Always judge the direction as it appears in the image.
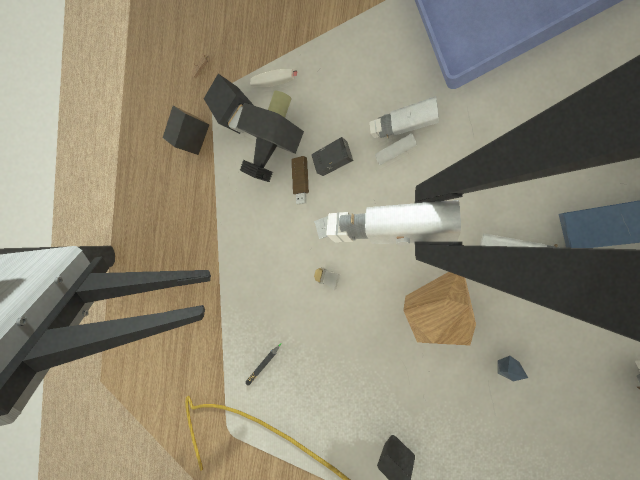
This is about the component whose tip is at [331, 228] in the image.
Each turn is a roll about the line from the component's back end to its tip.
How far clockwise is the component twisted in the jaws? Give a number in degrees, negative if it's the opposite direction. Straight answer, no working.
18
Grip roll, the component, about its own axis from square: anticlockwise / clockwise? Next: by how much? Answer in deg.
Clockwise, 18°
